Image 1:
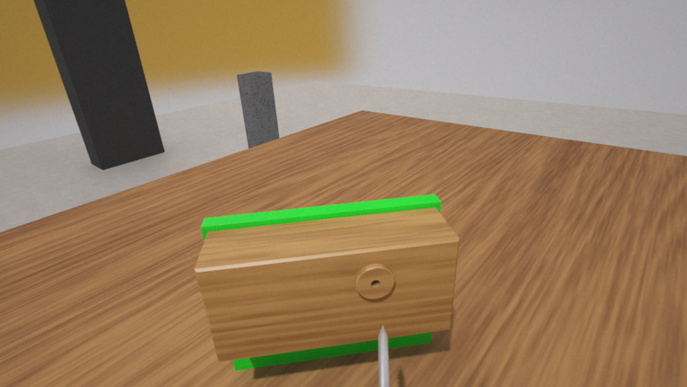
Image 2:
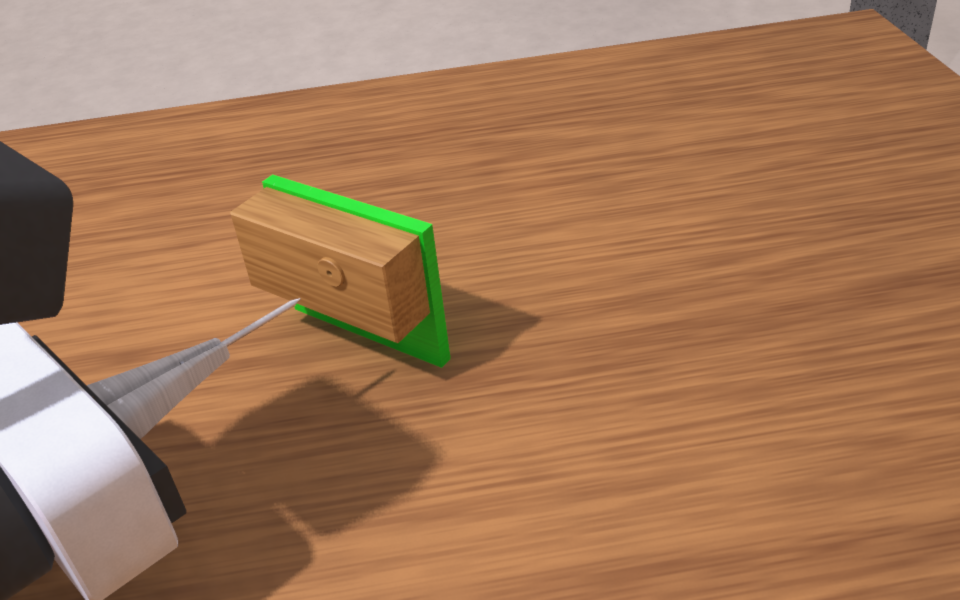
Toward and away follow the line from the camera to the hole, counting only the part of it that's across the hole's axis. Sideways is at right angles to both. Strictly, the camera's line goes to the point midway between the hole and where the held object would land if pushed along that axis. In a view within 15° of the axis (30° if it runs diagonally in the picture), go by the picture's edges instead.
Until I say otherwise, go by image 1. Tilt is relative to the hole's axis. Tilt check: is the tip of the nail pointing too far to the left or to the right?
right

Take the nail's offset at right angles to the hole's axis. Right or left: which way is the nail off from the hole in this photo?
It's off to the left.

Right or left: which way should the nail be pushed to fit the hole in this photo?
It should be pushed to the right.

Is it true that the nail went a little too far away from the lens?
Yes
